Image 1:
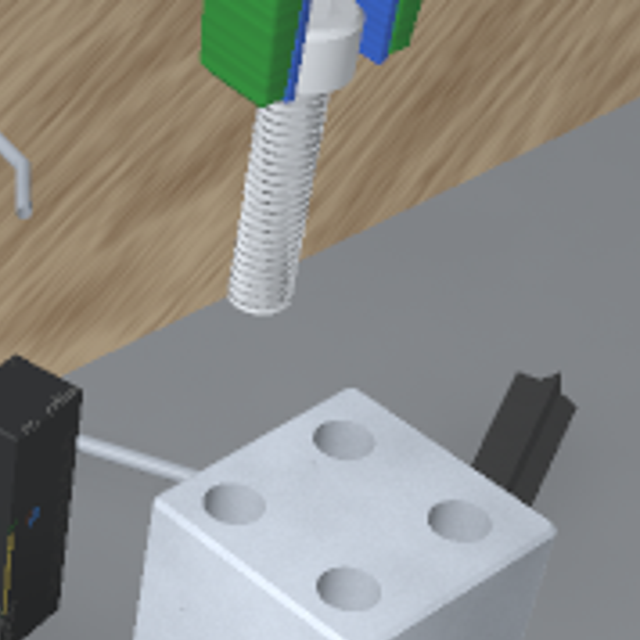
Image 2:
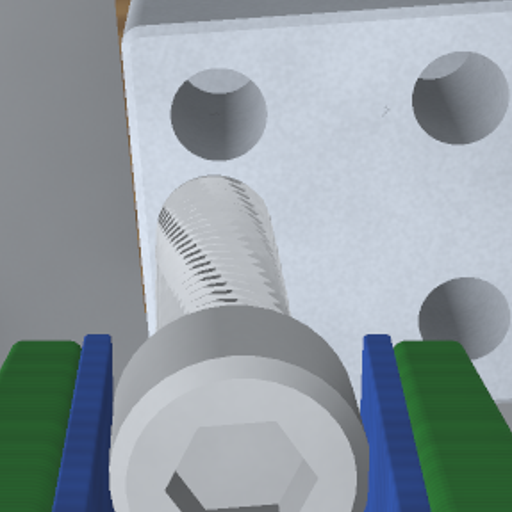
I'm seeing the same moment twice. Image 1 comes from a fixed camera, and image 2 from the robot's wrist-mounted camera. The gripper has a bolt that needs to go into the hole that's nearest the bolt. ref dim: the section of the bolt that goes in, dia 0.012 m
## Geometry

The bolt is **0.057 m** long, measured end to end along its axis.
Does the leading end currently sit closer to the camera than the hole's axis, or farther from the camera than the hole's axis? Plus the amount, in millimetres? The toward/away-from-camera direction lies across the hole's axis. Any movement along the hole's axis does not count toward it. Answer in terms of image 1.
farther, 1.2 mm
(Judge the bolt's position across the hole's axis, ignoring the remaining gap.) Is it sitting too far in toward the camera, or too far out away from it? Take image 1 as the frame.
Too far out away from it
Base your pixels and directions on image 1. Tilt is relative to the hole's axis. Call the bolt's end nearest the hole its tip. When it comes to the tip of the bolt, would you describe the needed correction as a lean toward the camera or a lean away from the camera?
Away
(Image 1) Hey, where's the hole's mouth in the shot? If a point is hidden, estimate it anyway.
(234, 503)
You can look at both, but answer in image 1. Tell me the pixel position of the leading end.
(259, 297)
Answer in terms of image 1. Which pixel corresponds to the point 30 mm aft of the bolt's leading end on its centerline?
(284, 152)
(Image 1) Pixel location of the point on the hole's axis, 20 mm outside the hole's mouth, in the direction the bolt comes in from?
(248, 425)
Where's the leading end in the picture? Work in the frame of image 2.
(213, 228)
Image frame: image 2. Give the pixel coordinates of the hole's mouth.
(218, 115)
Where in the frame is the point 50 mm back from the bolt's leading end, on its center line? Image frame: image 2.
(236, 438)
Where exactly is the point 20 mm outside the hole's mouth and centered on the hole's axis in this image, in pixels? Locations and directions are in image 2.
(218, 162)
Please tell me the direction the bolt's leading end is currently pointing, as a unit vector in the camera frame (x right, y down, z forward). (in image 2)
[-0.04, -0.35, 0.94]
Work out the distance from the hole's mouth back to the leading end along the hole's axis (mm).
48.8 mm
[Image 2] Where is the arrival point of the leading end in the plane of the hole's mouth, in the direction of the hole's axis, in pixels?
(214, 97)
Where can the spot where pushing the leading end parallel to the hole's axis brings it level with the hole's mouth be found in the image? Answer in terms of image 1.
(224, 498)
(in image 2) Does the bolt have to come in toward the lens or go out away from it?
out
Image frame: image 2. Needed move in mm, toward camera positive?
-2.4 mm
